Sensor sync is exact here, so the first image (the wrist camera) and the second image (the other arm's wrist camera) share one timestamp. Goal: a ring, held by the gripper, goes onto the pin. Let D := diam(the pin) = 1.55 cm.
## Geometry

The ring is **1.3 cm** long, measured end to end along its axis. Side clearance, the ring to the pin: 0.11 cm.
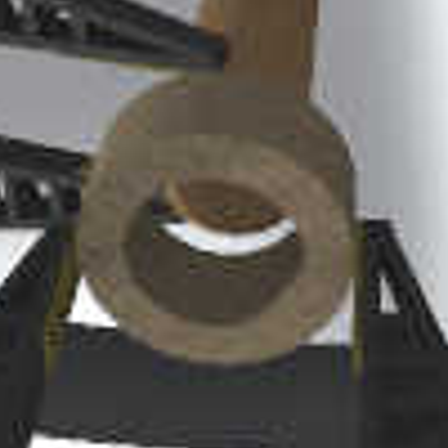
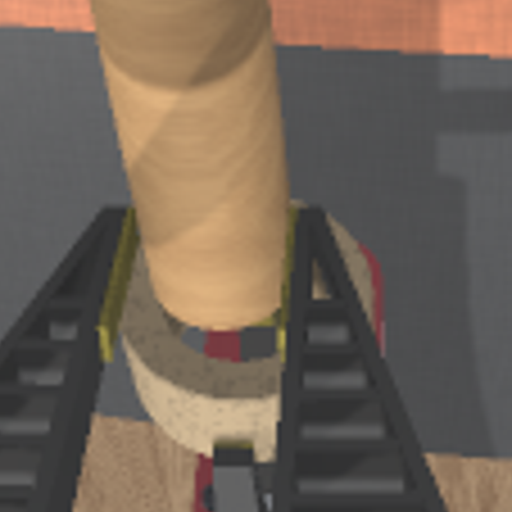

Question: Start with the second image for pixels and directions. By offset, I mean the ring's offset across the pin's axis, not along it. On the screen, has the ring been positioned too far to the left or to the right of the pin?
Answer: It has been positioned too far to the right.
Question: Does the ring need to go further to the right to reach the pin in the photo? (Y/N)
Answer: N
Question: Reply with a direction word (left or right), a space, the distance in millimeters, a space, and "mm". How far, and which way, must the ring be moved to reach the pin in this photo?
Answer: left 1.6 mm
